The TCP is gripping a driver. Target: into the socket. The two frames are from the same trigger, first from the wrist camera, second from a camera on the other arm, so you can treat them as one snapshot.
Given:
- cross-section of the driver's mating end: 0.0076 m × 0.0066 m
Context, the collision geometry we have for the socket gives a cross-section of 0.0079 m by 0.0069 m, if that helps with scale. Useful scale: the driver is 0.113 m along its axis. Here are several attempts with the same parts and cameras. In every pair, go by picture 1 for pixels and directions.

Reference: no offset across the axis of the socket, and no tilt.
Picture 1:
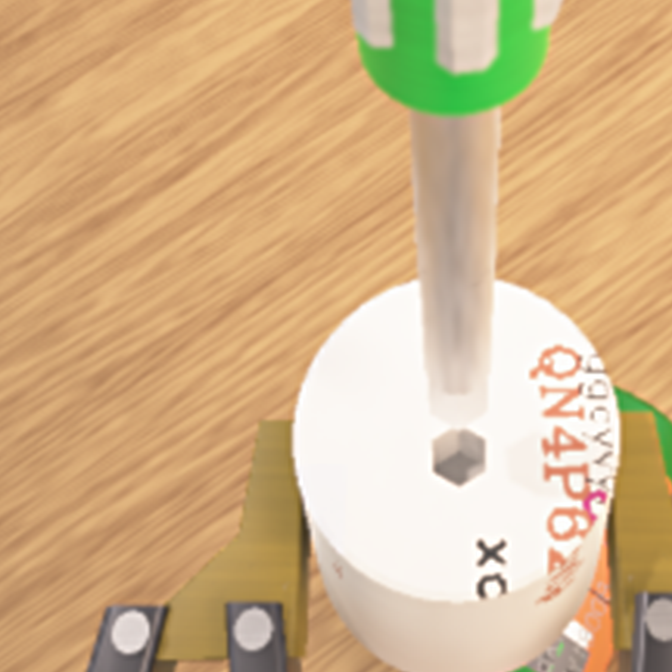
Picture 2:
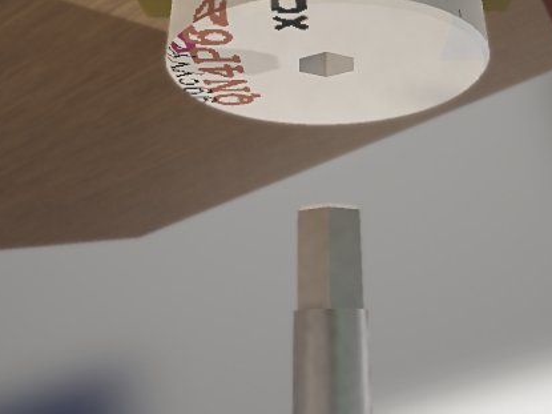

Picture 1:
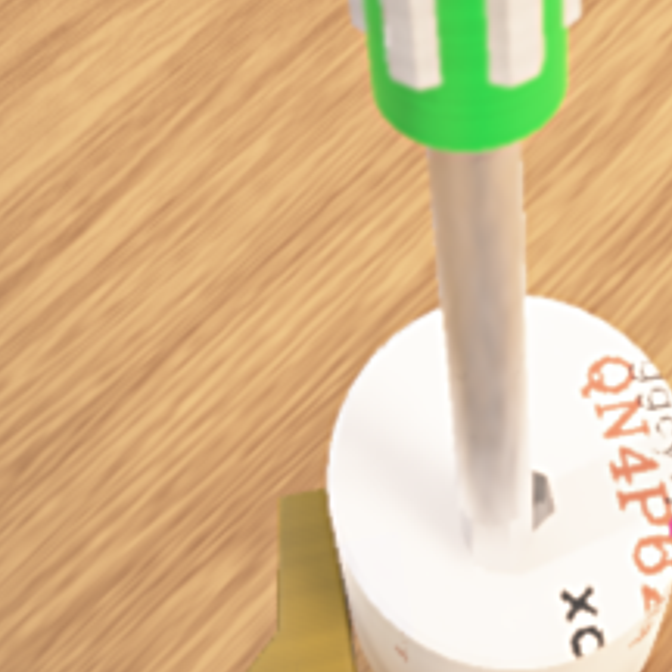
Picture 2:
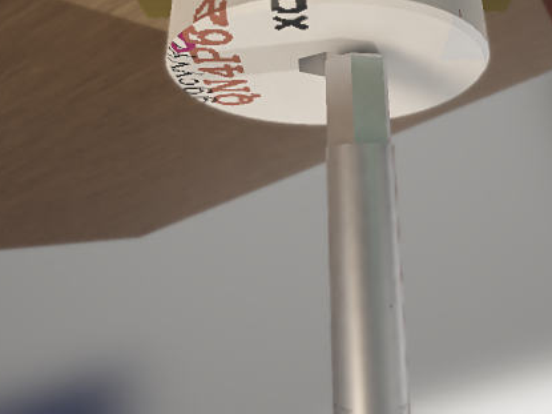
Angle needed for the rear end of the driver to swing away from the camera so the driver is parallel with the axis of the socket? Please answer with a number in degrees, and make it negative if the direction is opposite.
-9

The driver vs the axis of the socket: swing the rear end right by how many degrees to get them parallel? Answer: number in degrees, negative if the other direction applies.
3
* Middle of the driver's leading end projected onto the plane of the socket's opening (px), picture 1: [497, 542]

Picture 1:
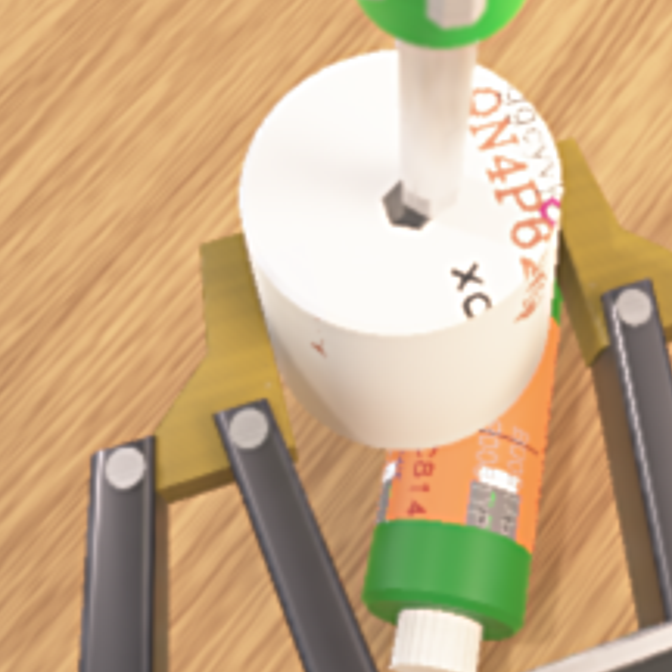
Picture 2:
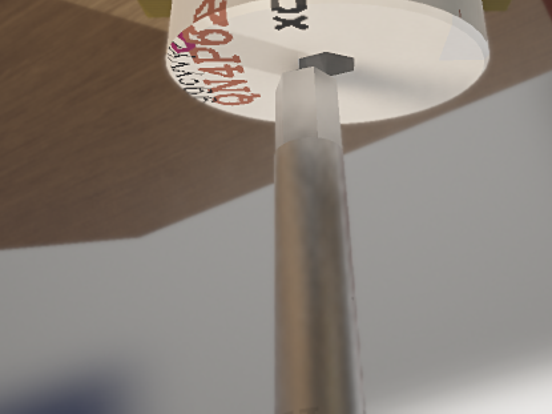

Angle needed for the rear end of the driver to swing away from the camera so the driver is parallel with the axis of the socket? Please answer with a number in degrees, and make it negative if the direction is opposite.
15

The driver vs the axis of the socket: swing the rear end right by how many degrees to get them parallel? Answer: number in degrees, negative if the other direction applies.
-1
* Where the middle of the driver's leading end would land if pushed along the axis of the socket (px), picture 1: [430, 198]
